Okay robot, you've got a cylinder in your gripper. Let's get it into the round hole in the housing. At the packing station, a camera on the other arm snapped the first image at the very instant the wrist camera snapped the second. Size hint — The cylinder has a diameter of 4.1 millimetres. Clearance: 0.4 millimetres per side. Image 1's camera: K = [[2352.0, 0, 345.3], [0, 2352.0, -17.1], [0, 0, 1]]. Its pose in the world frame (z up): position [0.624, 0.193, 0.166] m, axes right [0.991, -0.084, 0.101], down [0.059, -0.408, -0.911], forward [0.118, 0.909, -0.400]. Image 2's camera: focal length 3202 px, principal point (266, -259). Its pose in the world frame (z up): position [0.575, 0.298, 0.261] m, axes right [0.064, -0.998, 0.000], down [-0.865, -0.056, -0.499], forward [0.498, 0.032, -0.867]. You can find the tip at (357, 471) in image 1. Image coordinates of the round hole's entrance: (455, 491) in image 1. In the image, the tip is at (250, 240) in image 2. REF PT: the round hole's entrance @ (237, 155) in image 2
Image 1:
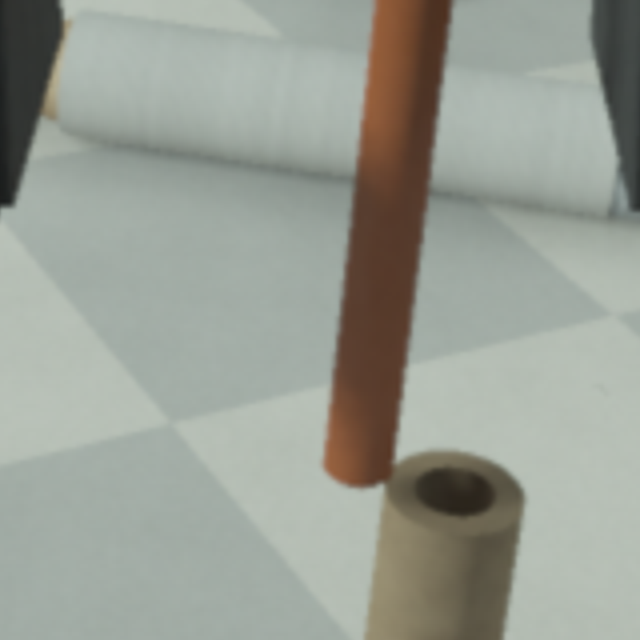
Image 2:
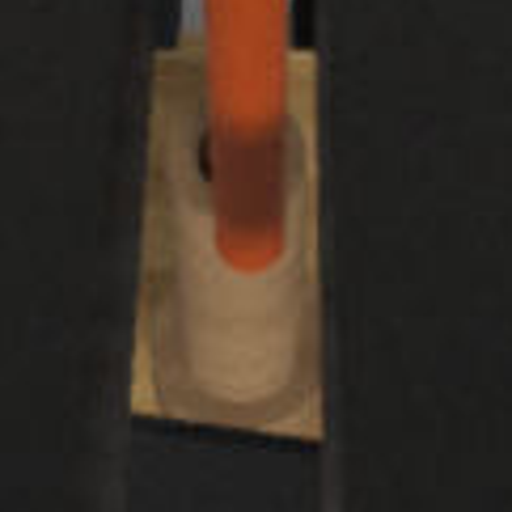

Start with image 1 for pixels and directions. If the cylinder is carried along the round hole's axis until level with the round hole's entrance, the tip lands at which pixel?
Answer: (353, 500)

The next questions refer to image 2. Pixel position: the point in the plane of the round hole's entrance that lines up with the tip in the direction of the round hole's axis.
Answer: (250, 253)

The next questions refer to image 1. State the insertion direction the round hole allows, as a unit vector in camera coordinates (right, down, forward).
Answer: [-0.10, 0.91, 0.40]

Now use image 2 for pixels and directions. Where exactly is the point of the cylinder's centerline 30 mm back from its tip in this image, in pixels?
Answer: (245, 20)

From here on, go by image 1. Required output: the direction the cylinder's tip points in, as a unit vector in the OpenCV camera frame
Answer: [-0.10, 0.91, 0.40]

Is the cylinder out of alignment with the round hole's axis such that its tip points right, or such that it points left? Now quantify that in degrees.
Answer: Right, 0.2 degrees

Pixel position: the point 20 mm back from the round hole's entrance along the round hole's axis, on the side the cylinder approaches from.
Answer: (498, 191)

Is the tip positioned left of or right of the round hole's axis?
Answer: Left

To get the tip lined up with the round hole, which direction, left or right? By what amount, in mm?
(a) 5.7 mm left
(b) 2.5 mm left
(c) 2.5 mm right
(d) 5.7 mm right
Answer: d

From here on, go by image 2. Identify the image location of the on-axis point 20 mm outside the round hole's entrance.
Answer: (234, 10)

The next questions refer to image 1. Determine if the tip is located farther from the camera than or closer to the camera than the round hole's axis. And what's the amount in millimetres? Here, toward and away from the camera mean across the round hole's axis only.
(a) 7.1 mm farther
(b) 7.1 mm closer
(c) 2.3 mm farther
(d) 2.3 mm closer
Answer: d

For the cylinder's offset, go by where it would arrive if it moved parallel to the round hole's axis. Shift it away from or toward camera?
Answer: Away
